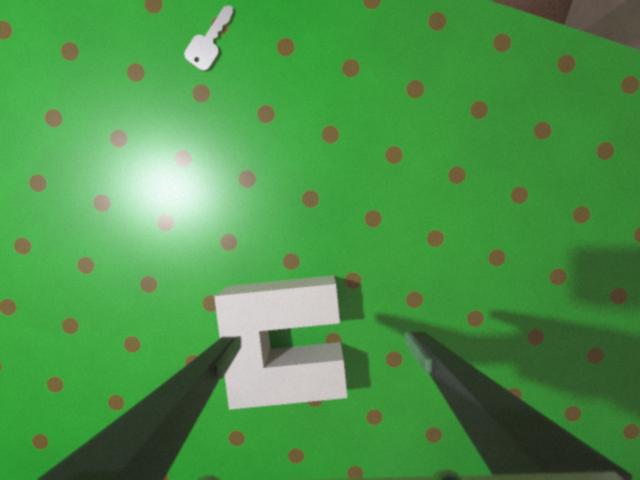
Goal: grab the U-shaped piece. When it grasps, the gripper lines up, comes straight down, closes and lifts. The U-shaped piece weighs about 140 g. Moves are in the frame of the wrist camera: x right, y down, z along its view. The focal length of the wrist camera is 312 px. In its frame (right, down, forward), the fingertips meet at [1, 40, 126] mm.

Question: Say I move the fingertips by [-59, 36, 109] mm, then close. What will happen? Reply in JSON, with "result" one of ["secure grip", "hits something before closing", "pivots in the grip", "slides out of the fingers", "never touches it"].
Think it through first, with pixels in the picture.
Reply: Open fingertips: [200, 342] and [287, 339]
Their height above the table: 8 mm
Way in: clear.
The fingers overlap it by 23 mm from their tips.
Width at the pads: 26 mm
Once gripped, the pads press on it head-on.
Weight: about 140 g
Center of mass: [279, 339], 25 mm horizontally from the middle of where it's gripped
The pads can hold that.
Answer: {"result": "secure grip"}

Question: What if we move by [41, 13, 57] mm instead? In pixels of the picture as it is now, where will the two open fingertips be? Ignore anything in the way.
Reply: [335, 332] and [448, 329]

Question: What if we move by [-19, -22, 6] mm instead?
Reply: [200, 284] and [356, 280]

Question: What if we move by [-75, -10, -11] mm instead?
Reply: [31, 323] and [209, 319]

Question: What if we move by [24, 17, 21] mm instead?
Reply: [304, 364] and [445, 360]

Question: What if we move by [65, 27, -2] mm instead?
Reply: [404, 410] and [570, 406]

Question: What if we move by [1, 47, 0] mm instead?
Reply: [244, 456] and [407, 453]

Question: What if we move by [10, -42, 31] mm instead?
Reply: [277, 237] and [408, 234]
